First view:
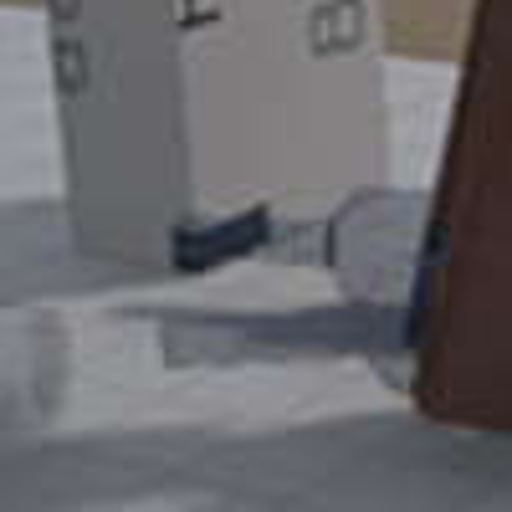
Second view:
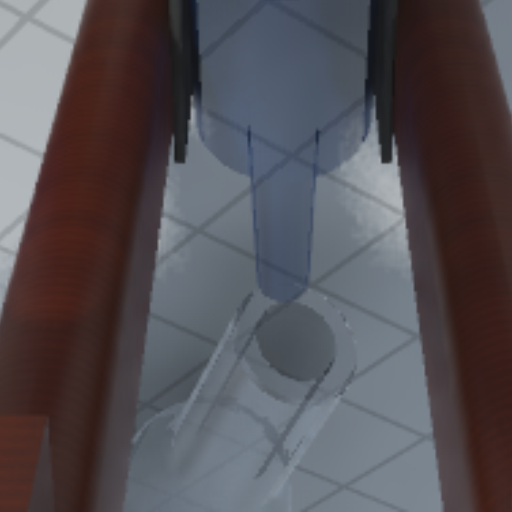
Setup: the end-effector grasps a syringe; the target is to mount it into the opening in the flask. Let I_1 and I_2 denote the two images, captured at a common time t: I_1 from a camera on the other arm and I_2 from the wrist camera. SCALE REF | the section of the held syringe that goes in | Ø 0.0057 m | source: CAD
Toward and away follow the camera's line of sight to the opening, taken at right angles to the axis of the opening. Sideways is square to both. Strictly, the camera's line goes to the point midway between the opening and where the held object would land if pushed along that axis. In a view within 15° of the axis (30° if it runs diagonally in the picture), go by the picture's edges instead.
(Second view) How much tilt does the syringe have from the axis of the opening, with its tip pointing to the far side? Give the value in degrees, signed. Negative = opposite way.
9
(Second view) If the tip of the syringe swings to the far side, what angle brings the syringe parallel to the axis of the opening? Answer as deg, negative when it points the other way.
-9
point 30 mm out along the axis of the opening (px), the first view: (341, 381)
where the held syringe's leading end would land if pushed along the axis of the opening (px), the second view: (247, 341)
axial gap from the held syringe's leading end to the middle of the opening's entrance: 10 mm
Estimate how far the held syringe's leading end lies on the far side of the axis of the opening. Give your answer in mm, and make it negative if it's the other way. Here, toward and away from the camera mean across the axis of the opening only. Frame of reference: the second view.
-3
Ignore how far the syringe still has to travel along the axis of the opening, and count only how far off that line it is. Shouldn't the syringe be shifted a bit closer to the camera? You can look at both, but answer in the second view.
No
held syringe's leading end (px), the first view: (163, 345)
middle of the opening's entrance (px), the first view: (48, 368)
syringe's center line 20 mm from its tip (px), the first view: (366, 329)
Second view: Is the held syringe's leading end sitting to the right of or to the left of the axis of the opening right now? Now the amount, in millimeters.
left, 4 mm
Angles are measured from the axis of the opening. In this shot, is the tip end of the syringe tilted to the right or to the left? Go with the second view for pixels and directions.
It's tilted to the right.
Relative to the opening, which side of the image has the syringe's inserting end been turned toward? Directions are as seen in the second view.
Right
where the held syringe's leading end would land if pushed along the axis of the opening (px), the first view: (66, 341)
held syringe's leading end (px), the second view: (283, 278)
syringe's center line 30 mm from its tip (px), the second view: (283, 41)
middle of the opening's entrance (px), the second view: (296, 340)
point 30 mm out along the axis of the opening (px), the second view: (416, 140)
